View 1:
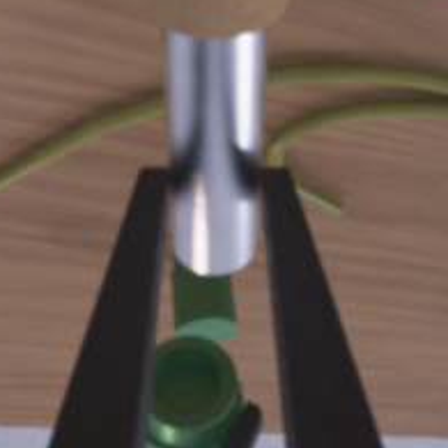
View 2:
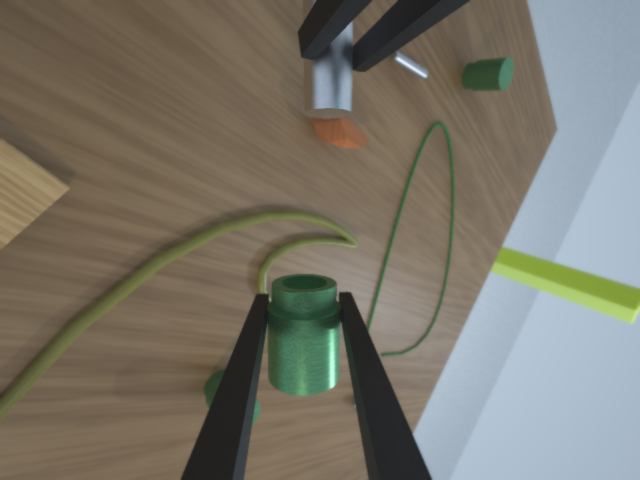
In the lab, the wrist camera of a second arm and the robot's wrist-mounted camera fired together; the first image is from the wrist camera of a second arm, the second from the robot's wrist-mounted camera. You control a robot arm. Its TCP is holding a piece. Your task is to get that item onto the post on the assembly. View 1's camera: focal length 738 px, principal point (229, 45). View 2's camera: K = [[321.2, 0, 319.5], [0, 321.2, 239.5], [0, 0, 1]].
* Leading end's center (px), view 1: (187, 379)
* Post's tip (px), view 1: (214, 238)
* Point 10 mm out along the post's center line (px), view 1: (215, 272)
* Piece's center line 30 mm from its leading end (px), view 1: (187, 442)
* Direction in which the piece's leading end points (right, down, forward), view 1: [0.03, -0.81, -0.59]
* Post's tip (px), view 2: (327, 113)
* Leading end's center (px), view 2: (304, 282)
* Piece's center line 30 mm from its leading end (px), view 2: (304, 358)
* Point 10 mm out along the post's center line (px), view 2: (327, 144)
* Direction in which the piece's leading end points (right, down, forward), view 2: [0.01, -0.99, -0.16]
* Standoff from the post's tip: 58 mm
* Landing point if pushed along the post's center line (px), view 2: (302, 114)
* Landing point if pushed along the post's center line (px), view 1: (180, 216)
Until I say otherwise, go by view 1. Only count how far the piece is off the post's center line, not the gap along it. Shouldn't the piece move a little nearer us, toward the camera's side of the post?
Yes
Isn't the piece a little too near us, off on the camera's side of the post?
No
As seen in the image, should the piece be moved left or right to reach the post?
Right
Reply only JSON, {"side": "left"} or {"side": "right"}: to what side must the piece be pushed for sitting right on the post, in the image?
{"side": "right"}
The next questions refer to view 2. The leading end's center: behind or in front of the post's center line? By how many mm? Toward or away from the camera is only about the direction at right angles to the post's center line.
Behind, 1 mm
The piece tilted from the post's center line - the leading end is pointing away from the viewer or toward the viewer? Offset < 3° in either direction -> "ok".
ok
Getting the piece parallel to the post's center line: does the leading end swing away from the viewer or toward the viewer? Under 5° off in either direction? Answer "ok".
ok
